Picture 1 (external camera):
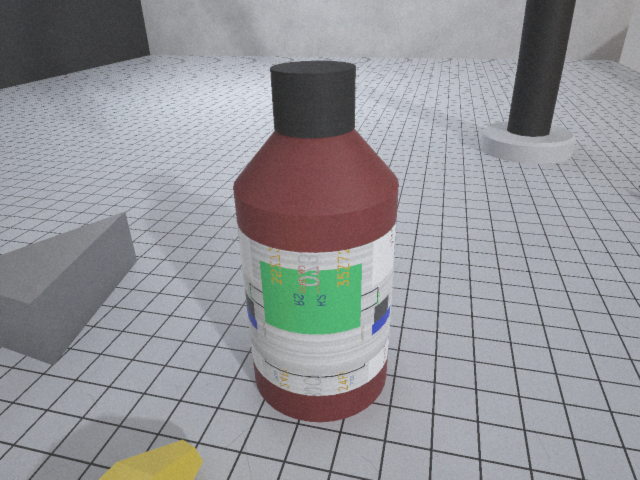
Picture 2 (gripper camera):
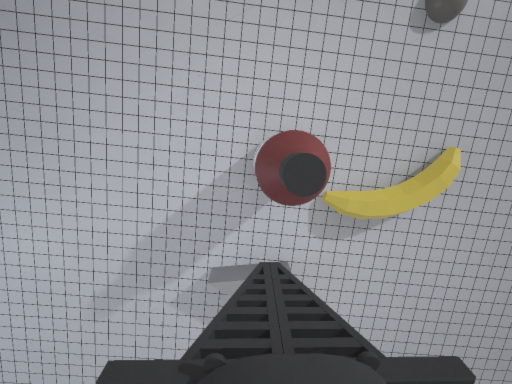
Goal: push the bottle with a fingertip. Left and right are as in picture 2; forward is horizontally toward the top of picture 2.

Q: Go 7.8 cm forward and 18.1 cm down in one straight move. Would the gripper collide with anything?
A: Yes.
